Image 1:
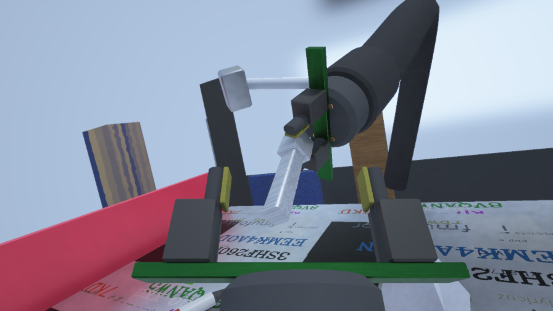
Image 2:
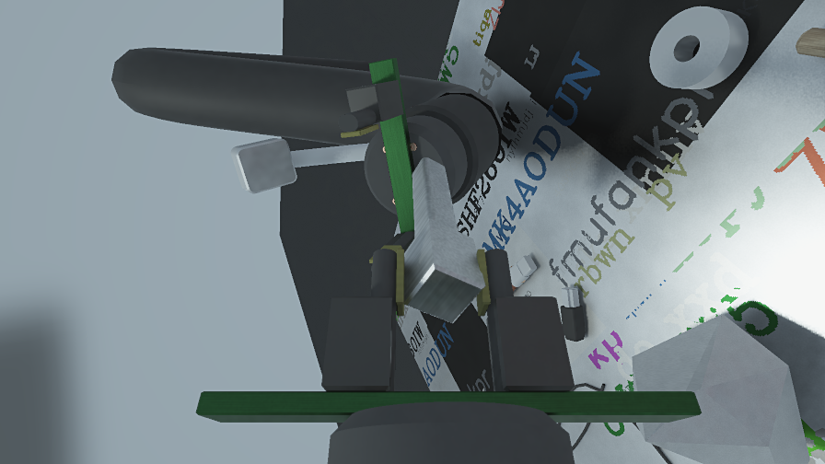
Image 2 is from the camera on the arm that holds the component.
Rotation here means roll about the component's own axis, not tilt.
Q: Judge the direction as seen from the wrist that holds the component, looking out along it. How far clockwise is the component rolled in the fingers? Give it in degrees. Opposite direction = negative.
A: 29

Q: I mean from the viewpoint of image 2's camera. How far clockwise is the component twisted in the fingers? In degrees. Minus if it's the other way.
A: 29

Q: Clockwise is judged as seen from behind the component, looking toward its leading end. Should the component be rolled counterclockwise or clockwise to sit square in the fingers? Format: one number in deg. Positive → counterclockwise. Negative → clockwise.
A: 29

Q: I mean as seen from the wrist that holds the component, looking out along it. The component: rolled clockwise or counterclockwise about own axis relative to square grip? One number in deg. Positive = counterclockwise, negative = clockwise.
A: -29
